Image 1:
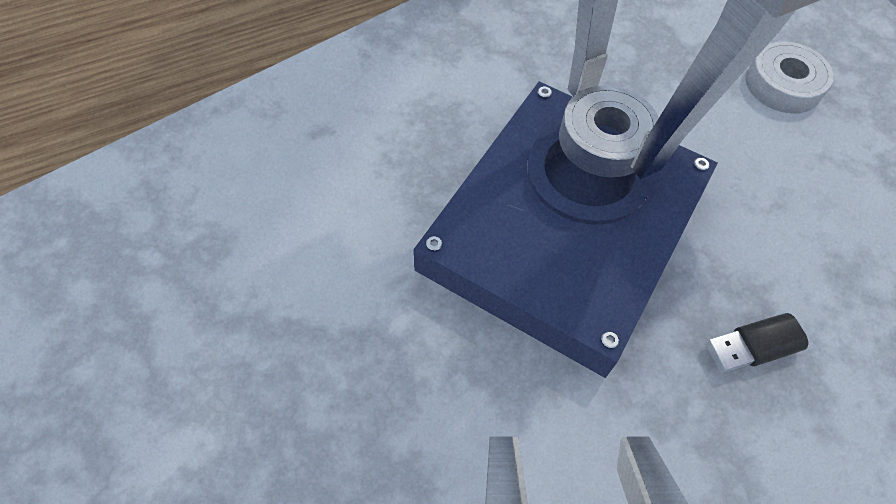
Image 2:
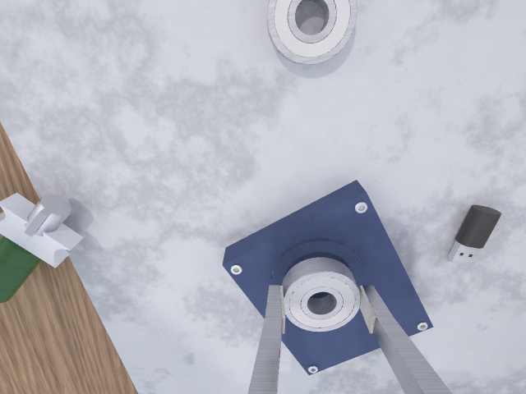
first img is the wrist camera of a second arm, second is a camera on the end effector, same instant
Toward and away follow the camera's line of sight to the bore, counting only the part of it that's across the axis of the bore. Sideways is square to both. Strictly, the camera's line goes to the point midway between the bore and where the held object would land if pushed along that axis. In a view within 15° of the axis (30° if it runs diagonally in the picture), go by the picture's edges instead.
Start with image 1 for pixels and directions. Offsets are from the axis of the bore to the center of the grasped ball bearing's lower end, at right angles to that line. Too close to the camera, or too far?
Too far.
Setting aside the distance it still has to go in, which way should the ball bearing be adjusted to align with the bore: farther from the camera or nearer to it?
Nearer
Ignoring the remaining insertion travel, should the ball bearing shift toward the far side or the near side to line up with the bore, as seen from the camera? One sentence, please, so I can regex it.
It should shift toward the near side.
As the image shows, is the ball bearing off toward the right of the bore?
Yes
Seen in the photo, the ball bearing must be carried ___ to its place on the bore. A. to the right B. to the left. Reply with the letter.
B
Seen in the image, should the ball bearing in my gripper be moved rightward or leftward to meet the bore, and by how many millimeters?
Leftward, 1.7 mm
